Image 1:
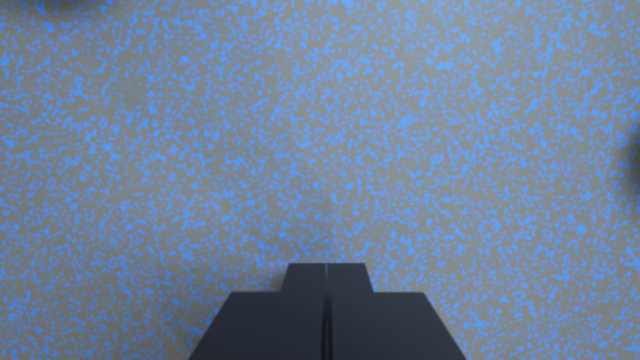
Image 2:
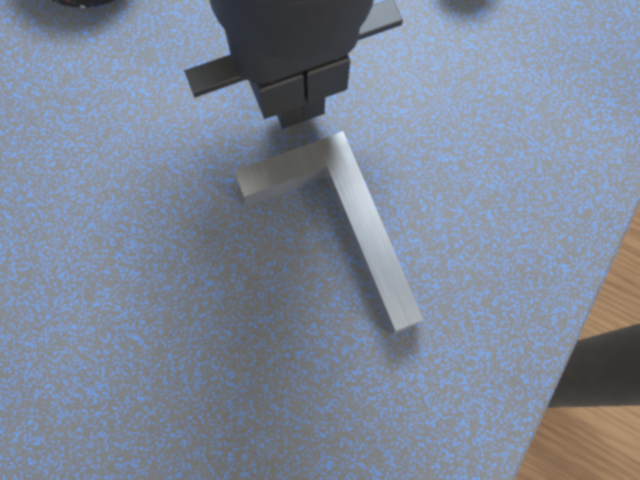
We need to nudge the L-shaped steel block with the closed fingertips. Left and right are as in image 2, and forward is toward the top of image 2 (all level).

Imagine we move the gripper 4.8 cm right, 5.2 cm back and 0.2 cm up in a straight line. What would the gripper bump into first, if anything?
The L-shaped steel block
